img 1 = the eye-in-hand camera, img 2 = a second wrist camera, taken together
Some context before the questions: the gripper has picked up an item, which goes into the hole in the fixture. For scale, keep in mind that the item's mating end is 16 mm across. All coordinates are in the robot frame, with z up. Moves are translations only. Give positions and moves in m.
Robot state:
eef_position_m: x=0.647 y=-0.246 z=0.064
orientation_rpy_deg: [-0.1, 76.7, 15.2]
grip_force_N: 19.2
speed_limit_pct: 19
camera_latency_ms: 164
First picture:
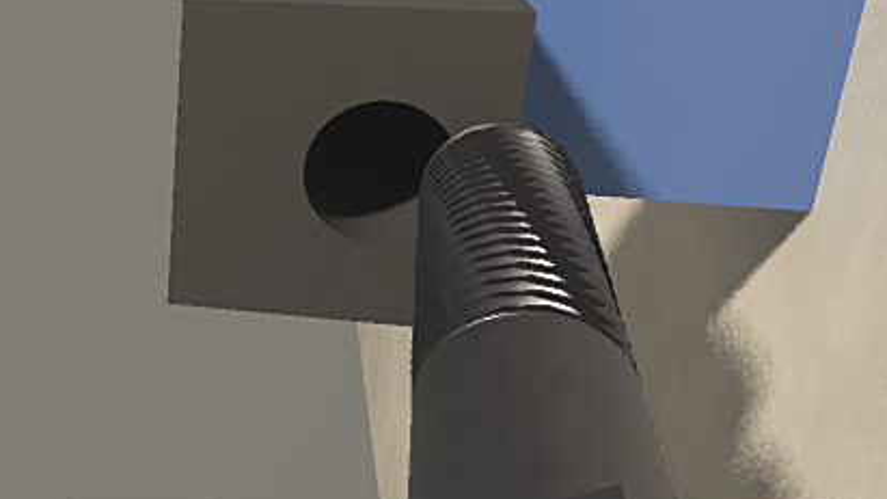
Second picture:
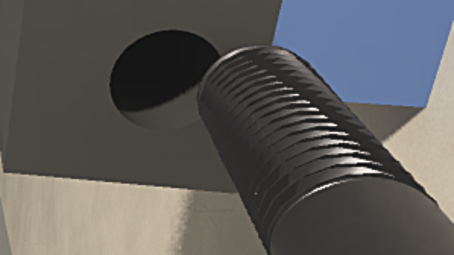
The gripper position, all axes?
x=0.647 y=-0.246 z=0.064
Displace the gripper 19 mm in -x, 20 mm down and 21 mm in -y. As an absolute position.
x=0.628 y=-0.267 z=0.044
